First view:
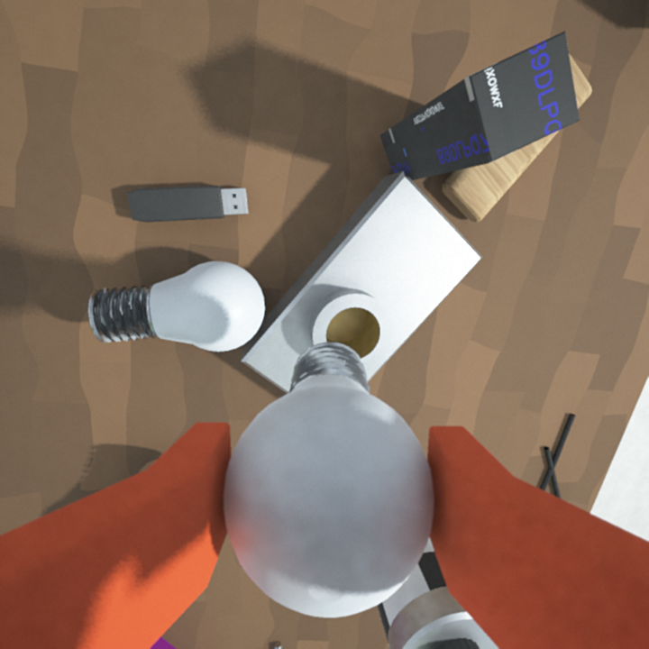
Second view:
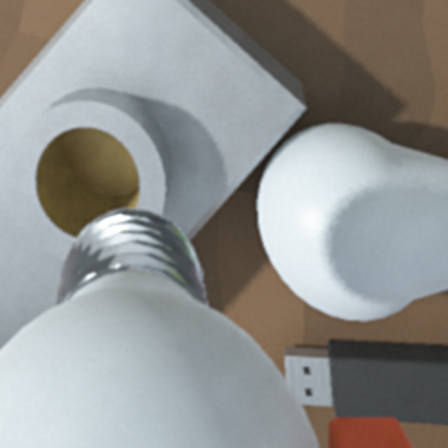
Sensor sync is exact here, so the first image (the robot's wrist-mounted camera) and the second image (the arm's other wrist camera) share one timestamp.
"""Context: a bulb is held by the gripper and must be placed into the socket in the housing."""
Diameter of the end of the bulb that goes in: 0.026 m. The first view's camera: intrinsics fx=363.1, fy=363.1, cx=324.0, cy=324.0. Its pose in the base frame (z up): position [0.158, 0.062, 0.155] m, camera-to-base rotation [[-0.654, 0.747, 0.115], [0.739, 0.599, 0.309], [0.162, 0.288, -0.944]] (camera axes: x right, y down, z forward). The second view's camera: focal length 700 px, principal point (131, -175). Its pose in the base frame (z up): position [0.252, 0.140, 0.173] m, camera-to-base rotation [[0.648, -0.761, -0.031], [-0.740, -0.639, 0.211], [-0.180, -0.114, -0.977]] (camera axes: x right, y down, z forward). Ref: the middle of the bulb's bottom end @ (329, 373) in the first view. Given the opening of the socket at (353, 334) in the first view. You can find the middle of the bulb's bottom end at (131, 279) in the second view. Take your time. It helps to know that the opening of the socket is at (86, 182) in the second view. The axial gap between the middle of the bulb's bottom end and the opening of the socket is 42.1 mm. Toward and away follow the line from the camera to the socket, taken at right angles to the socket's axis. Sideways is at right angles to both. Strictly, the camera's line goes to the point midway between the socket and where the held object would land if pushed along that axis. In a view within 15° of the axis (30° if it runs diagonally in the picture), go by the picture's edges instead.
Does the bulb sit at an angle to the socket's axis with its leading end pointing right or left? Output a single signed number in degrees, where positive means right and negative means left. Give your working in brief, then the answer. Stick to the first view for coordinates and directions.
Leading end at (329, 373)
50 mm back along its center line: (328, 474)
If it were straight, that would be at (368, 466)
The difference has a component of 38.5 px left
At about 4.44 px/mm, that's 38.5 / 4.44 = 8.7 mm
Its back end leans asin(8.7 / 50) = 10° that way, so its leading end points right
=> 10

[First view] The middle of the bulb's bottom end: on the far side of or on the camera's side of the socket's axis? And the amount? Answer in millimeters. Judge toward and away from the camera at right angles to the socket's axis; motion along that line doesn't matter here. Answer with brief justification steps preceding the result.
The first view: leading end at (329, 373), socket at (353, 334)
The second view: leading end at (131, 279), socket at (86, 182)
Let g be the gap along the axis, d the offset away from the first view's camera, and s the offset to the right in the first view
s ≈ -16.5 mm
In the first view it looks 6.1 mm out along the axis: 0.39 g + 0.91 d + 0.11 s = 6.1
In the second view it looks 8.2 mm out along the axis: 0.42 g - 0.42 d + 0.8 s = 8.2
Solving: g = 41.8 mm, d = -9.2 mm
=> 9.2 mm to the camera's side

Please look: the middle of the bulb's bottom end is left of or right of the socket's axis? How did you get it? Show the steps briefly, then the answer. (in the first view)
Leading end at (329, 373), socket at (353, 334)
Gap along the axis ≈ 42.1 mm
Pushed straight in, it lands at (313, 336)
Its miss has a component of 35.2 px left
Scale that way ≈ 2.13 px/mm
Offset = 35.2 / 2.13 = 16.5 mm
=> left
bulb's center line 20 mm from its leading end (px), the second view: (131, 343)
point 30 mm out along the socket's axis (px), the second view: (51, 239)
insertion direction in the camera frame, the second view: [0.18, 0.11, 0.98]
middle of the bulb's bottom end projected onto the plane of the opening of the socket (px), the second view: (163, 188)

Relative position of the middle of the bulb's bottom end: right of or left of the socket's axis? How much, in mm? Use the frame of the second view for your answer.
16.9 mm right
